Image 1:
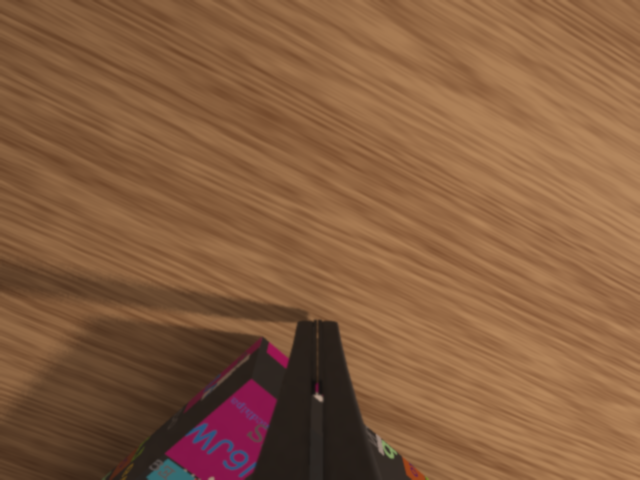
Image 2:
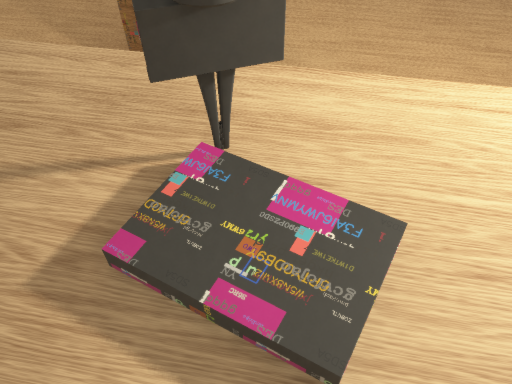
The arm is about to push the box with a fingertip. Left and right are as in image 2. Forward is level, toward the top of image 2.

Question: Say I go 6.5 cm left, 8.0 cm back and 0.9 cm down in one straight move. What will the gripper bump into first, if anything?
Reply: The box
